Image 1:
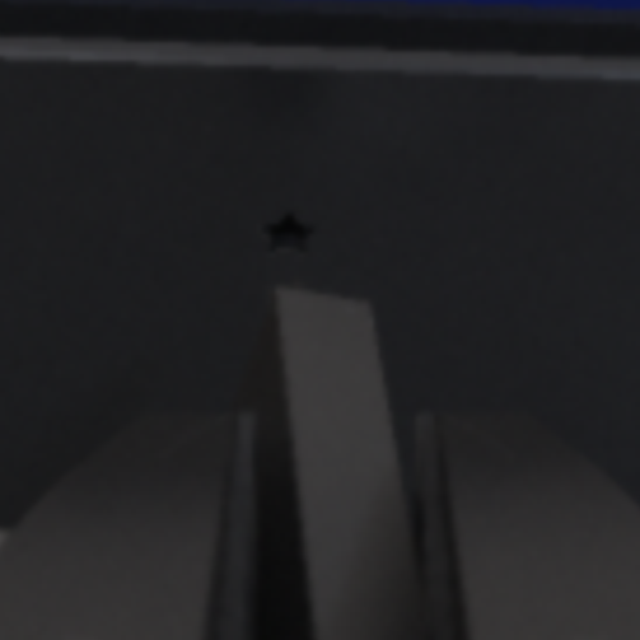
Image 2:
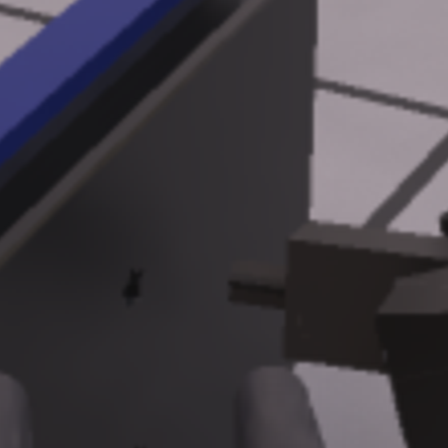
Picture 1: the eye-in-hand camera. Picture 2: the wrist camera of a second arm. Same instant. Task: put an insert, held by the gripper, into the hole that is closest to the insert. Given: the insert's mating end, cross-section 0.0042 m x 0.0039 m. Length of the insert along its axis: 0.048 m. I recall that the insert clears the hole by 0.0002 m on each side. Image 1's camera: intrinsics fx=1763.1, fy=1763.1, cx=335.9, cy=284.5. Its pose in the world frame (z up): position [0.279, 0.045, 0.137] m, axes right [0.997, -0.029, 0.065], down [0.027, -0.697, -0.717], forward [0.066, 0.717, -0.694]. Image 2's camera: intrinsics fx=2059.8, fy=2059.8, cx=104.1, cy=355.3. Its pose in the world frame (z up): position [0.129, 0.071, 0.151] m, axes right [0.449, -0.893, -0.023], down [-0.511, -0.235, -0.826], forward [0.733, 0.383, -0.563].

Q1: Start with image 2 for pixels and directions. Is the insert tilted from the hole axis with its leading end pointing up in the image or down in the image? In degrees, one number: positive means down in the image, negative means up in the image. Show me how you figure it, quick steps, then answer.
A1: Leading end at (233, 280)
10 mm back along its center line: (333, 294)
If it were straight, that would be at (330, 304)
The difference has a component of 10.1 px up in the image
At about 10.59 px/mm, that's 10.1 / 10.59 = 1.0 mm
Its tail end leans asin(1.0 / 10) = 6° that way, so its leading end points down in the image
Answer: +6
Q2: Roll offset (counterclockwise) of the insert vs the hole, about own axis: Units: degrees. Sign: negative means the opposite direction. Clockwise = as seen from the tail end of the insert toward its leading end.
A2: -14
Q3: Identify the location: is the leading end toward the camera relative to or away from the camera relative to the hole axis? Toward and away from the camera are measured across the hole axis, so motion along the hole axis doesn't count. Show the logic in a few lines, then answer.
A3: Image 2: leading end at (233, 280), hole at (133, 287)
Image 1: leading end at (291, 298), hole at (288, 235)
Let g be the gap along the axis, d the offset away from image 2's camera, and s the offset downward in image 2
s ≈ -3.0 mm
In image 2 it looks 9.2 mm out along the axis: 0.93 g + 0.38 d = 9.2
In image 1 it looks 0.2 mm across the axis (right is positive): 0.79 d - 0.62 s = 0.2
Solving: g = 10.8 mm, d = -2.1 mm
Answer: toward
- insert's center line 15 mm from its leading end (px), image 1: (309, 443)
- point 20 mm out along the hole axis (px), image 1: (290, 424)
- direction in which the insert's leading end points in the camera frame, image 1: [-0.10, -0.65, 0.76]
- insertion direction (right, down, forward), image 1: [-0.03, -0.70, 0.72]
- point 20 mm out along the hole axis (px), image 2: (320, 334)
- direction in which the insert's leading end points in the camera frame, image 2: [-0.92, -0.14, 0.37]
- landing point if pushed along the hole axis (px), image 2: (132, 256)
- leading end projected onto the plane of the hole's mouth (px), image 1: (290, 201)
